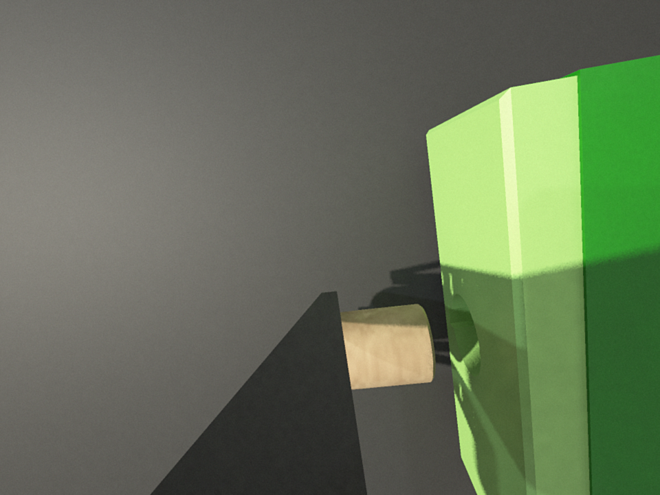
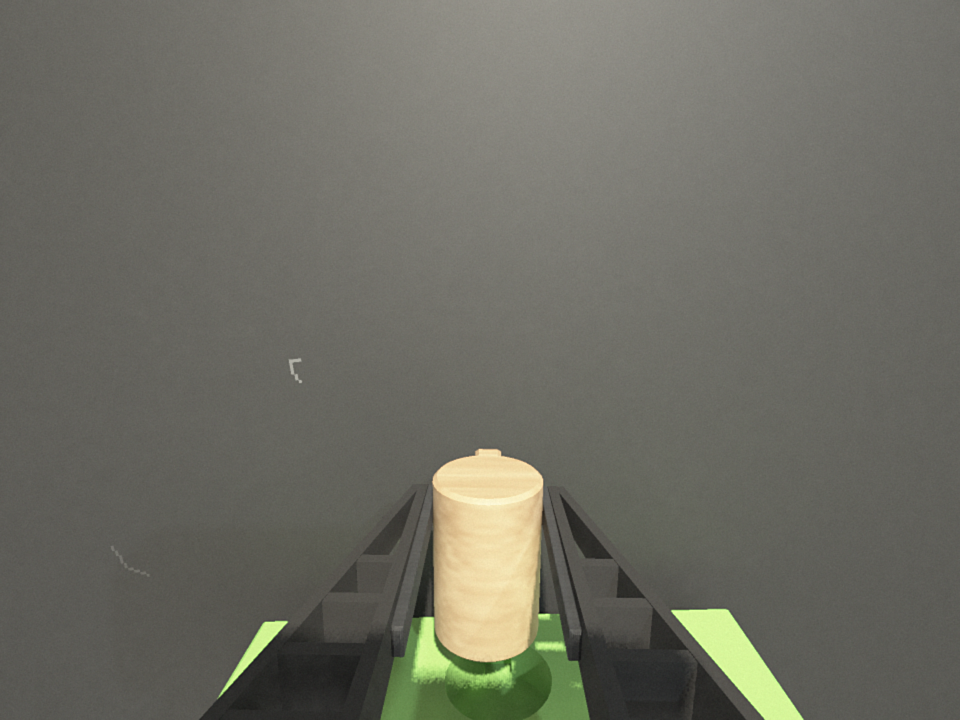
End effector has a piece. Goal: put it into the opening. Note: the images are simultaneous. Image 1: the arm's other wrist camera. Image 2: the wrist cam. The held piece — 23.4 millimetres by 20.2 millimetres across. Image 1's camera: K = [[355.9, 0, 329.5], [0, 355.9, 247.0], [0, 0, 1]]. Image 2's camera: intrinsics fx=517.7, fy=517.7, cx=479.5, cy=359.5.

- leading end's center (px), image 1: [425, 341]
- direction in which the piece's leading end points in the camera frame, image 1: [0.99, -0.11, -0.04]
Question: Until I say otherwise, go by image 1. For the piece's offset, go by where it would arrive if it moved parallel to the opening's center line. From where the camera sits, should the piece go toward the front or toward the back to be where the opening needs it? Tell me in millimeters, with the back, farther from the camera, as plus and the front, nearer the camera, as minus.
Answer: -3 mm
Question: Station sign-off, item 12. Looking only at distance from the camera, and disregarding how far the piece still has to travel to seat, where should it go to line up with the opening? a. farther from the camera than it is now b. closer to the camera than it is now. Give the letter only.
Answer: b
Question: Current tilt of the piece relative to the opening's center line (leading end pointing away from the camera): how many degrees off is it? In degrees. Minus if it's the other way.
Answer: 2
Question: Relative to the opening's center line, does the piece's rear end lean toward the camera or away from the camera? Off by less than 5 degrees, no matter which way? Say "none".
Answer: none
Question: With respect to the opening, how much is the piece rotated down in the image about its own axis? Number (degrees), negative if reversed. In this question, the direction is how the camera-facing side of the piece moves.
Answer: 1
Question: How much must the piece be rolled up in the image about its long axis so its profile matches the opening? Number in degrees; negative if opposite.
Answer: 1
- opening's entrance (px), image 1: [464, 334]
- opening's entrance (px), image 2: [498, 677]
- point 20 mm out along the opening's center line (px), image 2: [494, 585]
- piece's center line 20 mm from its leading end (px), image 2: [487, 531]
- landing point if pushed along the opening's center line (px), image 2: [488, 667]
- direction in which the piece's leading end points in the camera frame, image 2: [-0.01, 0.98, 0.21]
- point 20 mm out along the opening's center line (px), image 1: [387, 344]
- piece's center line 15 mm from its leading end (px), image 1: [369, 347]
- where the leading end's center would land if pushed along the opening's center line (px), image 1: [462, 336]
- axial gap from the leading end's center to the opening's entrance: 10 mm
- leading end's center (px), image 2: [486, 625]
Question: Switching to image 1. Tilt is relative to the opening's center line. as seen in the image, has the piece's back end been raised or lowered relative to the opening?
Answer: it's been raised.
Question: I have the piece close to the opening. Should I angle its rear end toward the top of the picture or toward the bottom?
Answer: Bottom
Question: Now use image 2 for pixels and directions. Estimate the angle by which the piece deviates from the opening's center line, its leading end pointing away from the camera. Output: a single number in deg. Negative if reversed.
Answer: 1
